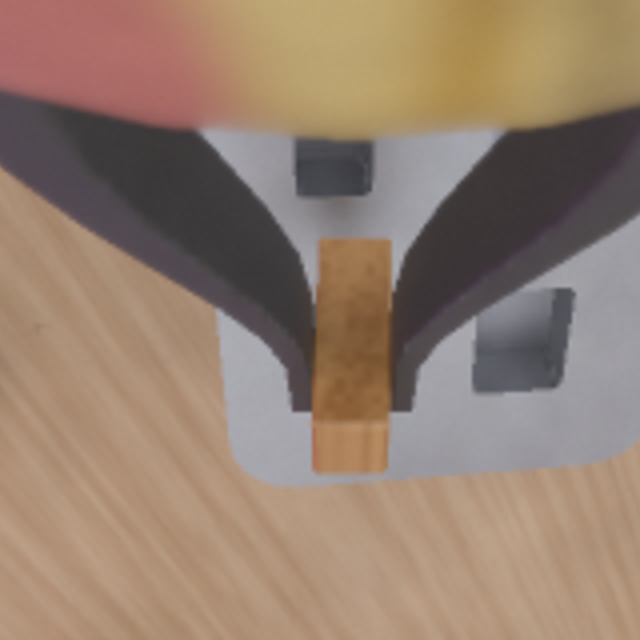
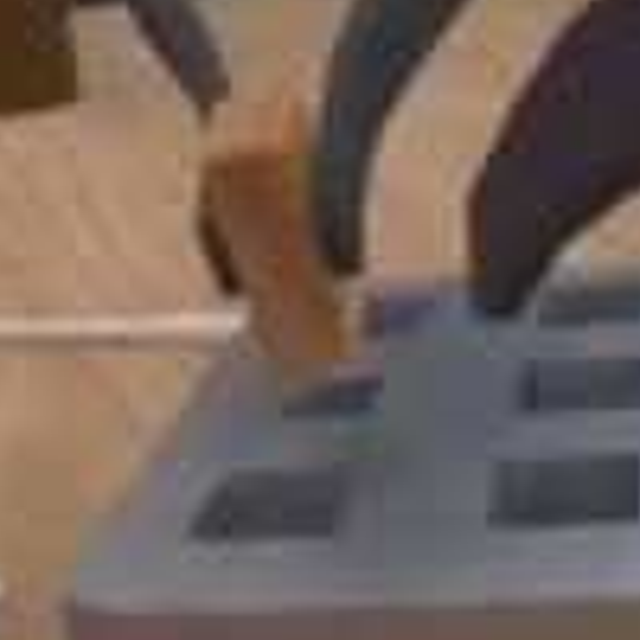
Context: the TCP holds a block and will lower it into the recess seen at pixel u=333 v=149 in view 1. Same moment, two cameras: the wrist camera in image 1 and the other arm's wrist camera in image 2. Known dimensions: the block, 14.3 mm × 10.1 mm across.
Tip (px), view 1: (354, 264)
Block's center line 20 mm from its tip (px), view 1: (351, 383)
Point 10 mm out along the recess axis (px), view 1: (340, 185)
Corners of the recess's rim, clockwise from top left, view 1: (292, 102), (373, 97), (372, 194), (295, 198)
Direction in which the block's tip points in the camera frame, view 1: [0.02, -0.86, 0.51]
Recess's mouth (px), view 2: (331, 398)
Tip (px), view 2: (320, 341)
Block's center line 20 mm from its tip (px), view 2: (273, 199)
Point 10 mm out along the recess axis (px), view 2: (323, 321)
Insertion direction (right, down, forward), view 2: [0.13, 0.97, 0.20]
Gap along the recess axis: 11 mm
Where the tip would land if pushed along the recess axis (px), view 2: (329, 429)
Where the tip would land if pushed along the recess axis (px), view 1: (346, 224)
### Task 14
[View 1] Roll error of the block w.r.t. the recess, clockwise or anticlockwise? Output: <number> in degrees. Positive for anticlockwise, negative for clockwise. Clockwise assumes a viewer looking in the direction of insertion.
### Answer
0
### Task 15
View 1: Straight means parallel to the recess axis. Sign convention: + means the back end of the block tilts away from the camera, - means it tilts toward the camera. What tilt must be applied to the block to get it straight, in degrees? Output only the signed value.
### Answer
-18
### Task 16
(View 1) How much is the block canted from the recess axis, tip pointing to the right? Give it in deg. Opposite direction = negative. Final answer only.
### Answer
10
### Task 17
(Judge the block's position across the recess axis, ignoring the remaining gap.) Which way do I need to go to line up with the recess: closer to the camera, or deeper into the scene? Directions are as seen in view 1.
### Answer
Closer to the camera.
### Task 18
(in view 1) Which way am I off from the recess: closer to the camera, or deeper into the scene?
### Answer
Deeper into the scene.
